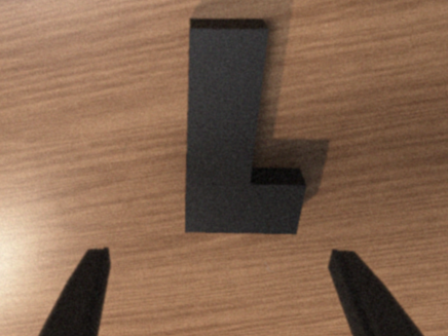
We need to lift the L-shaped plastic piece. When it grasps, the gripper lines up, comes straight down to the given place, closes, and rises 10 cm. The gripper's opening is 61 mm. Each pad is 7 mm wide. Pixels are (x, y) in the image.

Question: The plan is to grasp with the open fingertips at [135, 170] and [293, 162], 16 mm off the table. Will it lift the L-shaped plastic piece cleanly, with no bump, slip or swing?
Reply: No.
